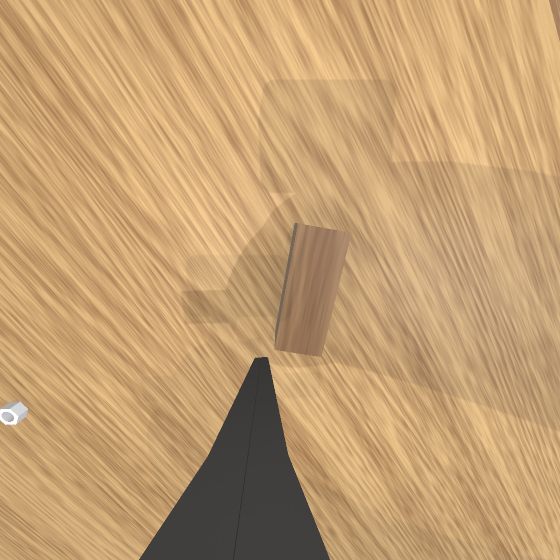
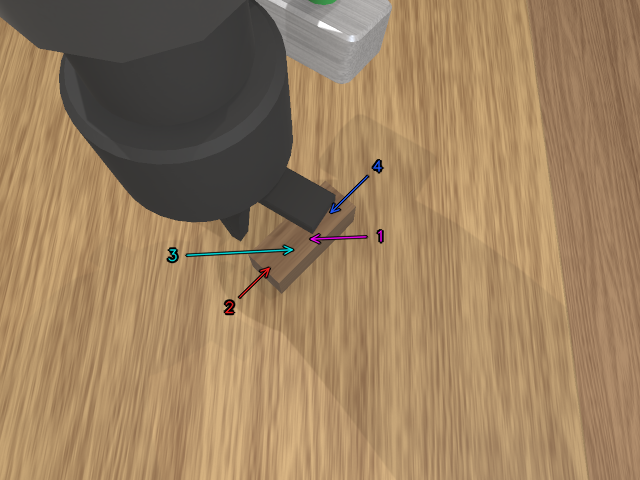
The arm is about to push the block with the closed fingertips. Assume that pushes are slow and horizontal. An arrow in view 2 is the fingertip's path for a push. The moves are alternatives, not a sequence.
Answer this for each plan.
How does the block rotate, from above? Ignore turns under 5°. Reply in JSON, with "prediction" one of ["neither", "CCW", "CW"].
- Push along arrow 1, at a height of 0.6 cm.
{"prediction": "CCW"}
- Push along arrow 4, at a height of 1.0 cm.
{"prediction": "neither"}
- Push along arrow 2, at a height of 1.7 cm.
{"prediction": "neither"}
